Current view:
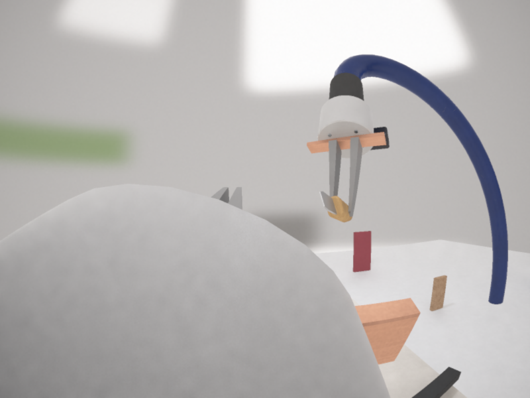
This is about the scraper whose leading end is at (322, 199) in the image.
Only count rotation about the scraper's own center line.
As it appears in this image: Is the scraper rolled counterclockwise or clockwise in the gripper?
counterclockwise
